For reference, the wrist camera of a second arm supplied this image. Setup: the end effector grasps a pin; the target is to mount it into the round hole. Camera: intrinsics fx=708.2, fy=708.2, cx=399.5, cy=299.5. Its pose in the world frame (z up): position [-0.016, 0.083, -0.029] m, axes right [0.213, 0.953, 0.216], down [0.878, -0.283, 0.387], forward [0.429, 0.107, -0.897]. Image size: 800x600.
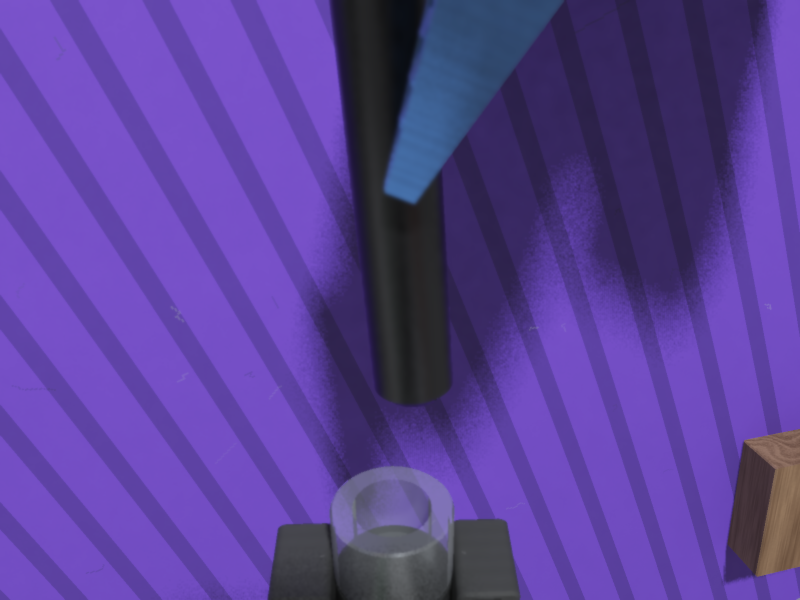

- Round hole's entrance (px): (391, 506)

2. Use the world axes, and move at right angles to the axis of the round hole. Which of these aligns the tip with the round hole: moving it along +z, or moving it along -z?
+z
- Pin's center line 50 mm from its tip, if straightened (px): (412, 73)
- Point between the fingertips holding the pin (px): (398, 177)
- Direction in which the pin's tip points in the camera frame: [0.08, 0.88, 0.46]
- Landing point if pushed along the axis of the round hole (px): (414, 476)

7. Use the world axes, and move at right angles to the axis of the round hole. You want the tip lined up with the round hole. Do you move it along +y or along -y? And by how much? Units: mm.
-y, 5.4 mm

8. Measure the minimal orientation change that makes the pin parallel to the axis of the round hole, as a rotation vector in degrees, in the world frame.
[0, 1, -4]
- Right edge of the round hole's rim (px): (431, 506)
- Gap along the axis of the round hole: 18.4 mm

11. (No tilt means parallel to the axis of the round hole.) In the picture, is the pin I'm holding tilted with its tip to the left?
No

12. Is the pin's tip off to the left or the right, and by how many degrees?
The right, 4°

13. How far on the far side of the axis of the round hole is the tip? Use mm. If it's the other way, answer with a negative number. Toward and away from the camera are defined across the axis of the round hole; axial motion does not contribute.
7.1

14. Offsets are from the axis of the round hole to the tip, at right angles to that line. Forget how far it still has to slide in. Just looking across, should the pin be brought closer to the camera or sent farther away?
closer
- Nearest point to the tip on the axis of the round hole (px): (389, 417)
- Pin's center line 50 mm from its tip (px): (387, 74)
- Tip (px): (414, 390)

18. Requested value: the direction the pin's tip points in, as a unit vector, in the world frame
[0.99, -0.12, -0.06]
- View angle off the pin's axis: 55°
